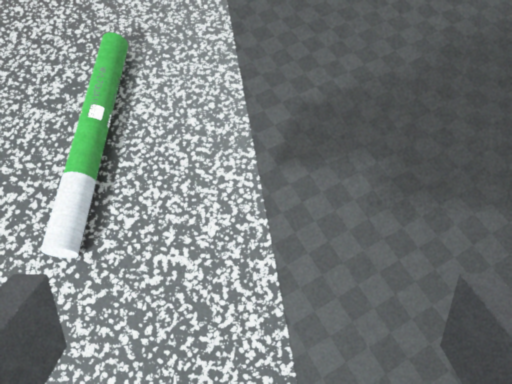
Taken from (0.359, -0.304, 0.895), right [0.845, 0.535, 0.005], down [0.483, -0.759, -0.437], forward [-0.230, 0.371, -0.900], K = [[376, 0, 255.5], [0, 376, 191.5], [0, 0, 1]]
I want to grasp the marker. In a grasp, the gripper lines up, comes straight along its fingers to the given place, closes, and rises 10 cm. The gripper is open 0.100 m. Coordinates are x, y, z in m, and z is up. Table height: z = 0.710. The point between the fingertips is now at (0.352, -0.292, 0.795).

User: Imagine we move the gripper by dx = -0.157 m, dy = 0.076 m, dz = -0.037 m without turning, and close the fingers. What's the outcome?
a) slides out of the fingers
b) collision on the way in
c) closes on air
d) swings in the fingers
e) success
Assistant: c

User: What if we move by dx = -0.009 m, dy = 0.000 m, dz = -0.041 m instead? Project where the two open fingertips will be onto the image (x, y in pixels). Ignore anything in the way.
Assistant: (93, 315) and (372, 315)

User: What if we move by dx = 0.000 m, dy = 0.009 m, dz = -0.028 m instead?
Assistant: (117, 300) and (419, 299)
